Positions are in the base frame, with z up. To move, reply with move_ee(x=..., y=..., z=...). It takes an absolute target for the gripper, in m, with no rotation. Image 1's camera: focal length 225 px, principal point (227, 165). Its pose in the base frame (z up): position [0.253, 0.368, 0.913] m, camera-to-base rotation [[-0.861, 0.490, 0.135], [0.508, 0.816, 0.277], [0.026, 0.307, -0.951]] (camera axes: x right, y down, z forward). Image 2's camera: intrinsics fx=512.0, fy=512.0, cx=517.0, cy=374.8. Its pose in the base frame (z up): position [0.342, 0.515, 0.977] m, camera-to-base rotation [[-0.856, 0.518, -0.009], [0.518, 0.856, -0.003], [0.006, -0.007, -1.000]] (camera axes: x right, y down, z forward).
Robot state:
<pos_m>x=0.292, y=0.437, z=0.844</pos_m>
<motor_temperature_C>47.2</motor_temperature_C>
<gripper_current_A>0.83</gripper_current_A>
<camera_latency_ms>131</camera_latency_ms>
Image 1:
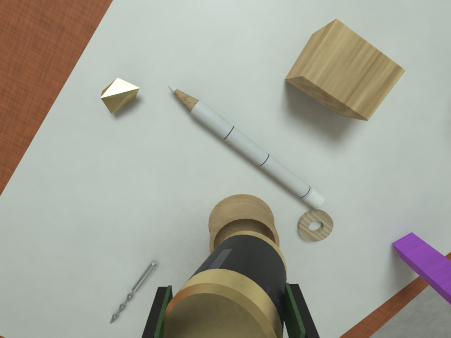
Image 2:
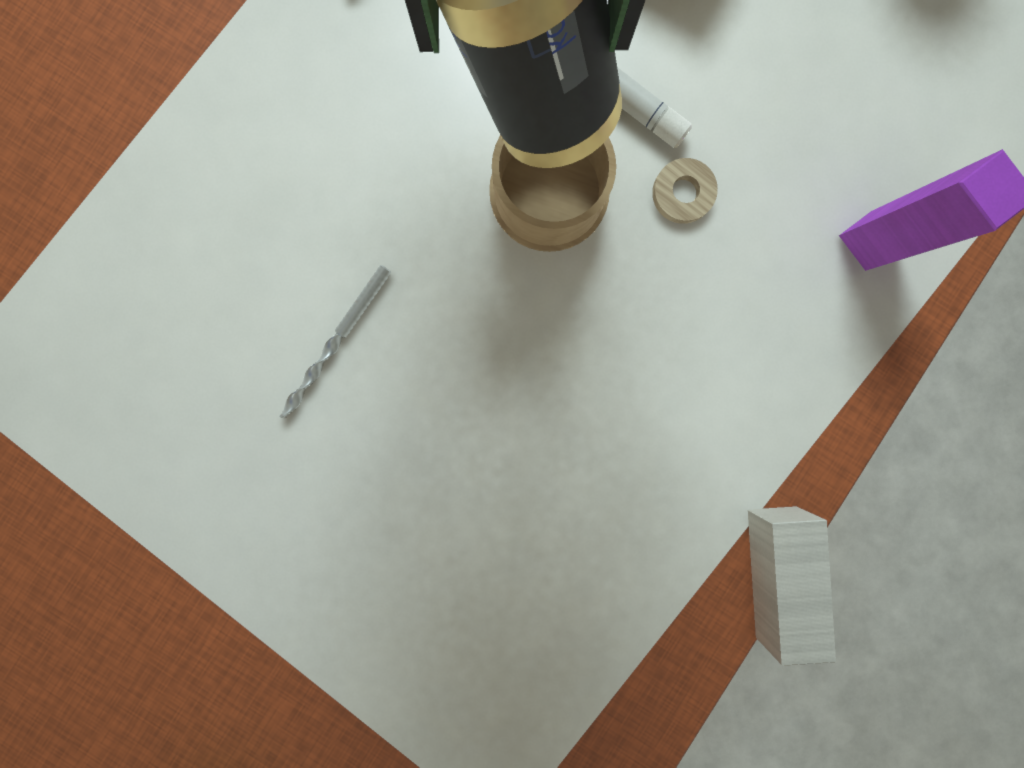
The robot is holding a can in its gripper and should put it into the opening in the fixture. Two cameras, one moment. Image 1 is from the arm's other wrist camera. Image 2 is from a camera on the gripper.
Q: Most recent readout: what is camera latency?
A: 131 ms
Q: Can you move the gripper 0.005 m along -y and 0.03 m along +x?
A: move_ee(x=0.322, y=0.432, z=0.844)
